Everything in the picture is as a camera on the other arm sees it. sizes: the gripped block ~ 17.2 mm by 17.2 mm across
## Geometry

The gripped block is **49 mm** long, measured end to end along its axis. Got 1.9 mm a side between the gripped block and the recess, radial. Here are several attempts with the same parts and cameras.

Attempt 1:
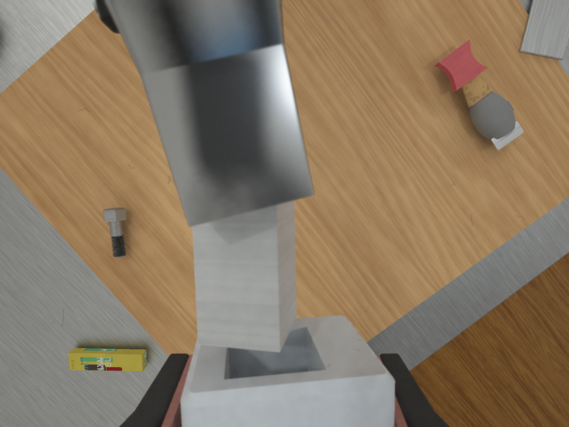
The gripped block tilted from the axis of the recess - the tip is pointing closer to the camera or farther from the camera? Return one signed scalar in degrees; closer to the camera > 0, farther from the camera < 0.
0

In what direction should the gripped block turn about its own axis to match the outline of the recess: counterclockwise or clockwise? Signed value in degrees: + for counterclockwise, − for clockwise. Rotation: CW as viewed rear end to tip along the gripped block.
20

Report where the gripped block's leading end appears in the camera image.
[251, 329]

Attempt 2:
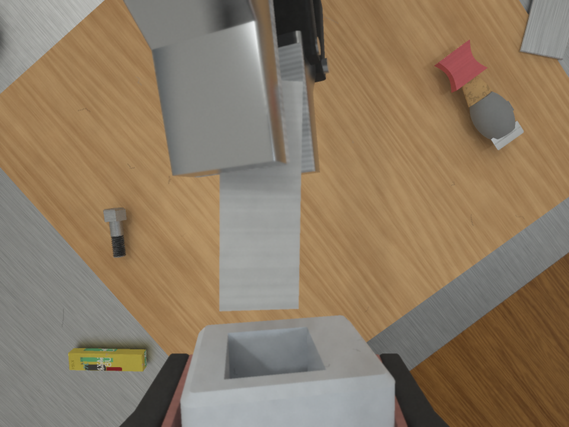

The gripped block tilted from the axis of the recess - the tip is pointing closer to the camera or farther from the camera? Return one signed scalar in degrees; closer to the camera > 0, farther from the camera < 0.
2

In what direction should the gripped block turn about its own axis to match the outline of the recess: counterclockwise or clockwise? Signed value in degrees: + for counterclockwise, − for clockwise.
0

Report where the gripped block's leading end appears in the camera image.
[257, 297]

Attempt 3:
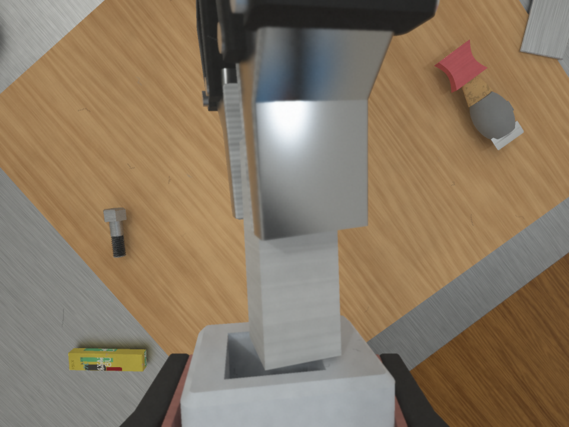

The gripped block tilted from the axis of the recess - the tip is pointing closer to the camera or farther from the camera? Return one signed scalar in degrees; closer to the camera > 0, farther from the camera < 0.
2

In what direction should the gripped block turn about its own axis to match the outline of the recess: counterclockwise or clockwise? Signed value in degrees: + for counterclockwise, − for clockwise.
-9

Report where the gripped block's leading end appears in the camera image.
[292, 345]

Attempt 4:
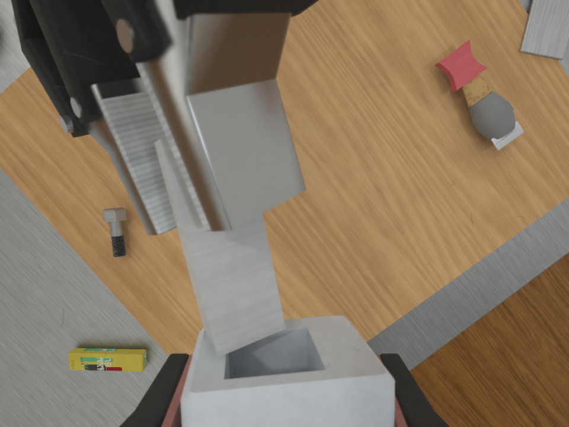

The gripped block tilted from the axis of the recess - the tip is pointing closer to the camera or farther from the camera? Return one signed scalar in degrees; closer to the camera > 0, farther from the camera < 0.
-7

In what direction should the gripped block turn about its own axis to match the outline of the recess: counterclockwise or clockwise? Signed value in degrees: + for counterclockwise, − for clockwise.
-17

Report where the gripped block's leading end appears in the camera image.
[242, 326]

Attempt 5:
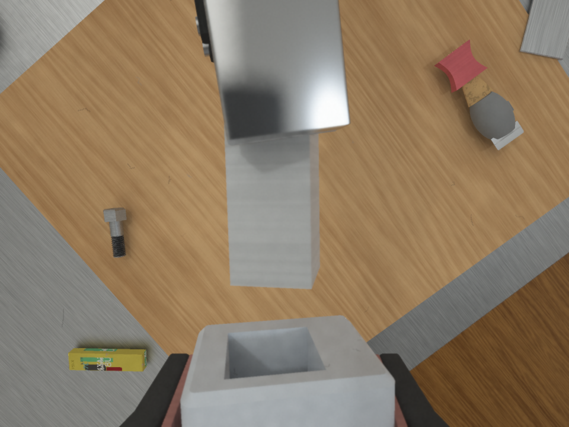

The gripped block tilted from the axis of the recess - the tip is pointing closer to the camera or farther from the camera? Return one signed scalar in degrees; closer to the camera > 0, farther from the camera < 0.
0

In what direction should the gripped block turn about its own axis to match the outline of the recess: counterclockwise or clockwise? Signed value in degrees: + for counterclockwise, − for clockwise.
19

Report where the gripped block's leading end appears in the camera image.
[278, 275]

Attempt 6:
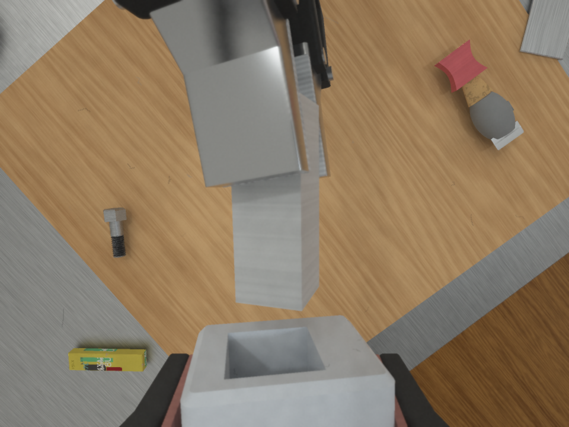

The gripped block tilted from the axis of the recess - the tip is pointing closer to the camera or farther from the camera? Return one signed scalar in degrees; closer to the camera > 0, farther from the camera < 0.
-2

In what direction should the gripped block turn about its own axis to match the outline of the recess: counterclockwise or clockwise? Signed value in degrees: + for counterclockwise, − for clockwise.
27

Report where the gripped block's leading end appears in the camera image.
[279, 293]

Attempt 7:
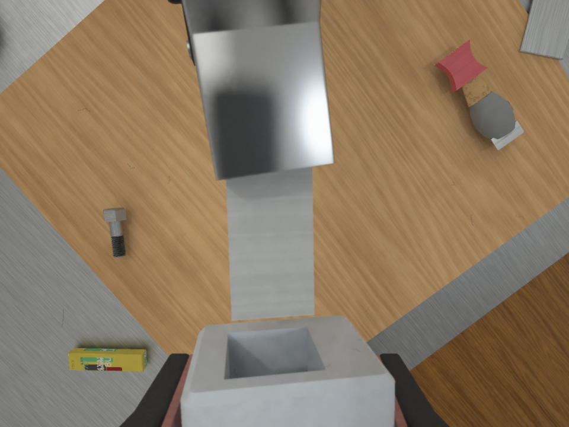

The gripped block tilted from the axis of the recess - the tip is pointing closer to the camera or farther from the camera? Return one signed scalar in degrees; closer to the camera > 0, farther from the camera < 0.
0

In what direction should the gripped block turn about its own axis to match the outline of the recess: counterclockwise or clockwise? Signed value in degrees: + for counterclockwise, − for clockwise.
0

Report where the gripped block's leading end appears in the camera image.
[270, 302]

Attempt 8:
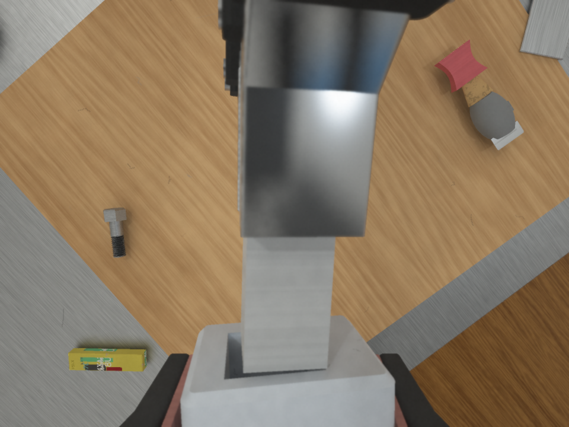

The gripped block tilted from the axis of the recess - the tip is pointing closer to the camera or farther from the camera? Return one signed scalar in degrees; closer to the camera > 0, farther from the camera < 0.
-3

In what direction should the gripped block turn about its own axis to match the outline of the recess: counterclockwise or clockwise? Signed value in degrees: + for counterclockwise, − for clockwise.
-2

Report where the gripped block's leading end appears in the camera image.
[280, 347]
